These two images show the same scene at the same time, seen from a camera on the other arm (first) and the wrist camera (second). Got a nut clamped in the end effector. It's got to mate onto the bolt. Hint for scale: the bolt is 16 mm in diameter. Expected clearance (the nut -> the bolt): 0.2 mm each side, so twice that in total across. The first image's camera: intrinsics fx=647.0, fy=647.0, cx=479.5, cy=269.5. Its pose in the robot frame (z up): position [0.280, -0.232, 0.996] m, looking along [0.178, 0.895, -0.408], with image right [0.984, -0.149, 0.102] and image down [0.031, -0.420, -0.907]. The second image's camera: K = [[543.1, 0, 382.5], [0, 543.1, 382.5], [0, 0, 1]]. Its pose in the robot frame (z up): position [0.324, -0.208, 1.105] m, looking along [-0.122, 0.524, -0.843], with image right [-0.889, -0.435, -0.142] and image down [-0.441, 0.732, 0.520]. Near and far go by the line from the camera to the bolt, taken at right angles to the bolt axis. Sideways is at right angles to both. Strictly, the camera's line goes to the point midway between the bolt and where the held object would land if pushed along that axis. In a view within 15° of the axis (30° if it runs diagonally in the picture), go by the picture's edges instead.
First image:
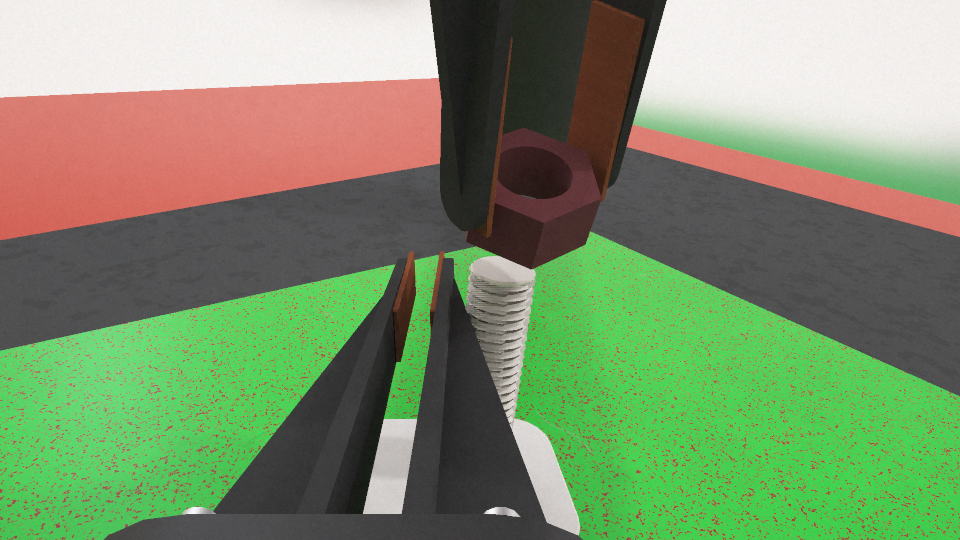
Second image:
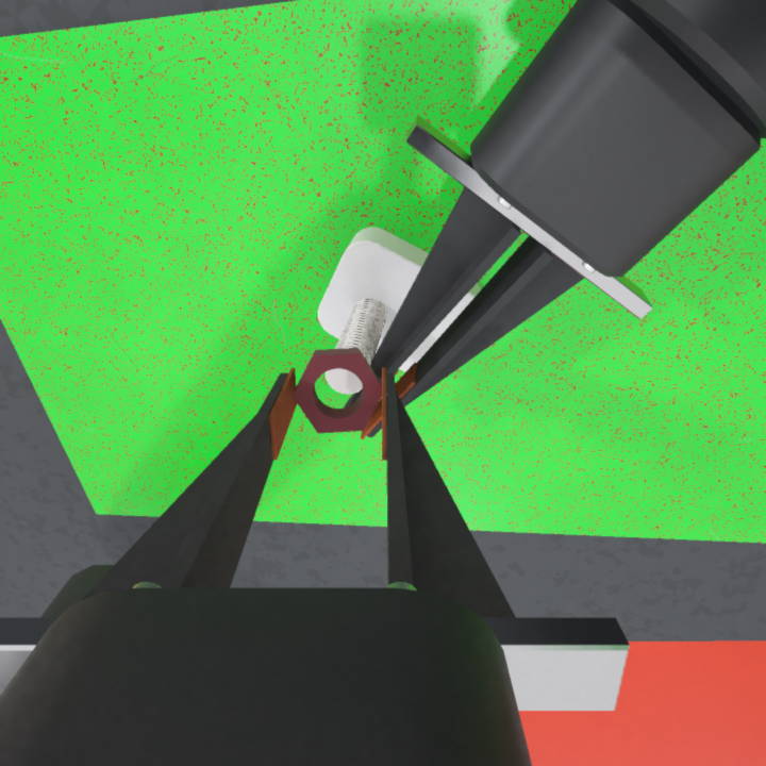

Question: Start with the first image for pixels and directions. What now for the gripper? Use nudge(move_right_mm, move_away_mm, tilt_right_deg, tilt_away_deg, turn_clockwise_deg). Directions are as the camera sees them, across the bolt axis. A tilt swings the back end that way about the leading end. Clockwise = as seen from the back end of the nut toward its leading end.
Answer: nudge(-2.7, 4.4, -4, 24, 0)
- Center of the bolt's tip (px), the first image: (503, 268)
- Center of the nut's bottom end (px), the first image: (521, 219)
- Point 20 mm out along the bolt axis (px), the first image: (513, 186)
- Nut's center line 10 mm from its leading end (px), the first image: (530, 185)
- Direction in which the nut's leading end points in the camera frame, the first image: [-0.12, 0.66, 0.74]
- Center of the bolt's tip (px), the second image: (345, 377)
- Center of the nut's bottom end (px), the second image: (338, 385)
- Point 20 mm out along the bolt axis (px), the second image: (333, 407)
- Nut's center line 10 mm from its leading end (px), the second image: (338, 391)
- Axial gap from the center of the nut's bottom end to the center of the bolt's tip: 14.1 mm
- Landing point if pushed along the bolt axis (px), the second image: (346, 365)
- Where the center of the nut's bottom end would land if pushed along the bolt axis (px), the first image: (514, 278)
